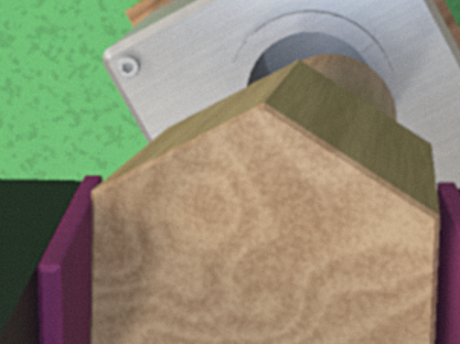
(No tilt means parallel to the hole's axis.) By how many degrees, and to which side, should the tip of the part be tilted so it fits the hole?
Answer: 5° to the left
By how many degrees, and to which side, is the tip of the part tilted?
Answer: 5° to the right
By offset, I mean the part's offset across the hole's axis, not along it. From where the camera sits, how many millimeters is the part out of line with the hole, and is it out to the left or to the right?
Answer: 5 mm, to the right
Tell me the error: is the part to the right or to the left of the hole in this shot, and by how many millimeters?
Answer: To the right, 5 millimeters
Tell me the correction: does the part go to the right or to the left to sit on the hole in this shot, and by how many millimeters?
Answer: To the left, 5 millimeters
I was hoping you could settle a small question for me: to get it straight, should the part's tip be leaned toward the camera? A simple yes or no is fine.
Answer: Yes
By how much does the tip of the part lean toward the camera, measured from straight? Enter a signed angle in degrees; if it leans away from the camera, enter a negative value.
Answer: -4°
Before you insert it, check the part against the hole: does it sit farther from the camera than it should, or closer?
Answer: Farther
